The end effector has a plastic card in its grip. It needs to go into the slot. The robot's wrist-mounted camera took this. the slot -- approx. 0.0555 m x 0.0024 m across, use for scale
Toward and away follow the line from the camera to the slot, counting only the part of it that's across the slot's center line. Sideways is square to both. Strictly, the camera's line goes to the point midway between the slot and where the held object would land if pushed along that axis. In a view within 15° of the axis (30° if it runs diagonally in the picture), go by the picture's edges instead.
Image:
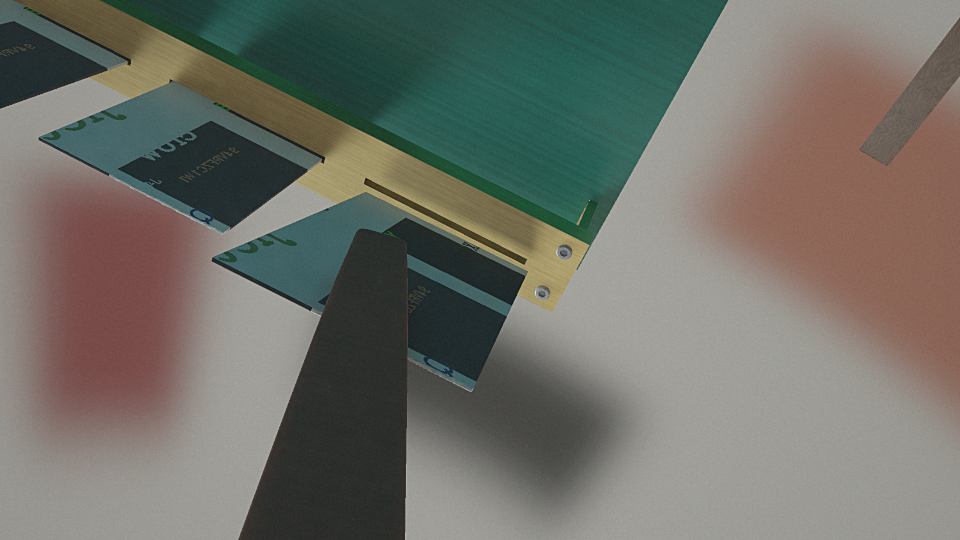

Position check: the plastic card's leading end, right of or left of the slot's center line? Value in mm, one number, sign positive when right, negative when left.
+2

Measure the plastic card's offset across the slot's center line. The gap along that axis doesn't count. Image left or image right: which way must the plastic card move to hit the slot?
Image left

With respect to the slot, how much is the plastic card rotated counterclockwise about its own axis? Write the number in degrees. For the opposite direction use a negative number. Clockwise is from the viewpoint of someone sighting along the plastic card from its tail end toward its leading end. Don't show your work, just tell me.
+1

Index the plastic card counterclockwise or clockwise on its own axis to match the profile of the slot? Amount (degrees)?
1 degree clockwise

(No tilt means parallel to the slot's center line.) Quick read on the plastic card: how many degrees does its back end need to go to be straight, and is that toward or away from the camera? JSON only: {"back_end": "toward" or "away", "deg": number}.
{"back_end": "away", "deg": 17}

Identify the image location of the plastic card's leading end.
[446, 232]

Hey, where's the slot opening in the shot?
[444, 221]

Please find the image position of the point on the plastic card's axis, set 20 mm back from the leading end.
[429, 246]

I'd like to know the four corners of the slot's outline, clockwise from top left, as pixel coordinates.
[365, 177], [527, 259], [524, 265], [363, 183]

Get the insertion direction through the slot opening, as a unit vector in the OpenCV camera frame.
[0.30, -0.49, 0.82]

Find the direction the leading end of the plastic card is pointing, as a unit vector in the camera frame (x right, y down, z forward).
[0.18, -0.25, 0.95]

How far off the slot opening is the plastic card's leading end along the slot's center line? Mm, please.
6 mm

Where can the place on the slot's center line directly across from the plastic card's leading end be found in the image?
[437, 229]

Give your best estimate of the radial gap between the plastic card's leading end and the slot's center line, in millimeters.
3
